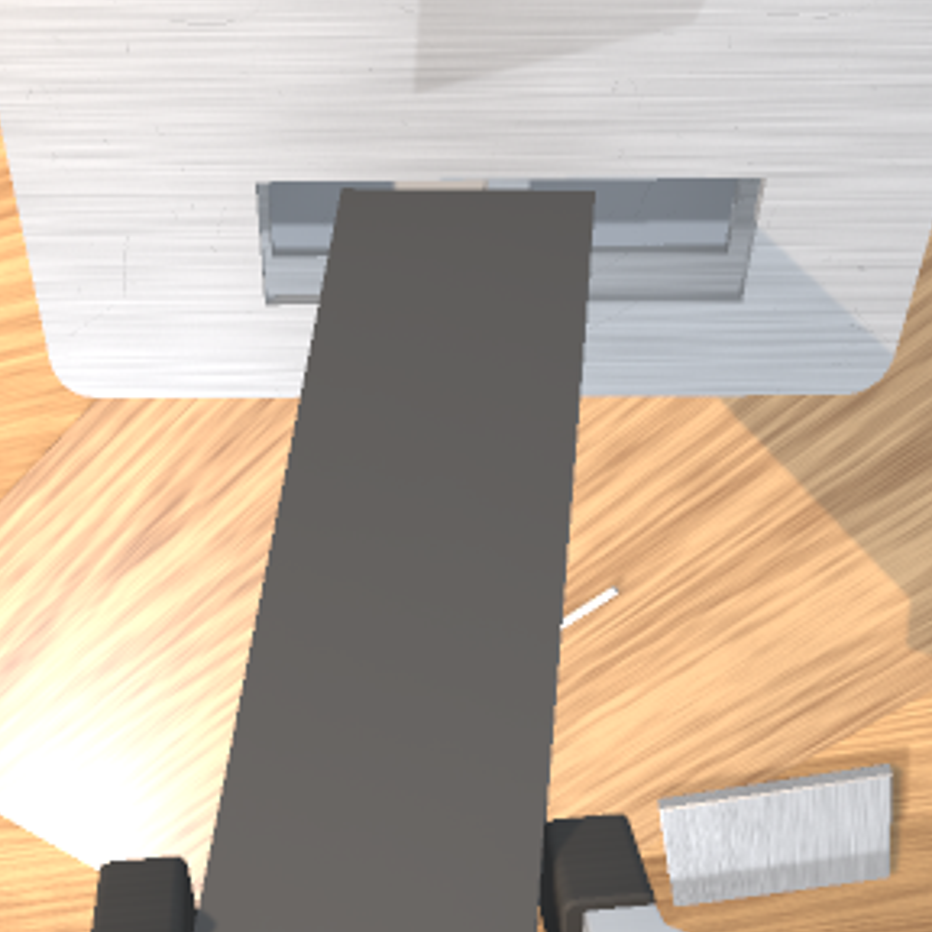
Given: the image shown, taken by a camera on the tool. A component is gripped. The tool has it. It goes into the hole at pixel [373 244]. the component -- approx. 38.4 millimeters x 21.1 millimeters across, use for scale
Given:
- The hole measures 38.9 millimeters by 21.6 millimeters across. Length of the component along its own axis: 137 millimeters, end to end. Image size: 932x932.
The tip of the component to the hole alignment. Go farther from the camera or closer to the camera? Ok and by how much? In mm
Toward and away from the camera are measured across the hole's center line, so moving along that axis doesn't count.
9 mm farther

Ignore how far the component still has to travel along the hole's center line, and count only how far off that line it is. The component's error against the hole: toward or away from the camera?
Toward

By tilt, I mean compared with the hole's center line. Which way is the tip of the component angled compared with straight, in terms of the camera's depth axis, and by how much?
Toward the camera, 13°

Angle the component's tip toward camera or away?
away

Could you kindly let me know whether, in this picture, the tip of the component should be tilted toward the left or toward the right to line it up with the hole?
The tip should be tilted toward the left.

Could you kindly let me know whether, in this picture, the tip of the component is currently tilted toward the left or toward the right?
The tip is tilted toward the right.

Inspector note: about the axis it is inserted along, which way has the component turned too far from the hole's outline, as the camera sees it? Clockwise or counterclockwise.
counterclockwise

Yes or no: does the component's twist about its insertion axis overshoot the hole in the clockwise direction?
No

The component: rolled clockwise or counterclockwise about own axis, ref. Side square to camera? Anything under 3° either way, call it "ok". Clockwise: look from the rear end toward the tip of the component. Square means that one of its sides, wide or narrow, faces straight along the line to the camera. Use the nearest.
Counterclockwise
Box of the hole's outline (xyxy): [255, 180, 489, 305]
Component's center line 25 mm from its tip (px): (453, 359)
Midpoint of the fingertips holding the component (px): (368, 887)
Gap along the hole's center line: 19 mm
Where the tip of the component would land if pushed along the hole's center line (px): (466, 189)
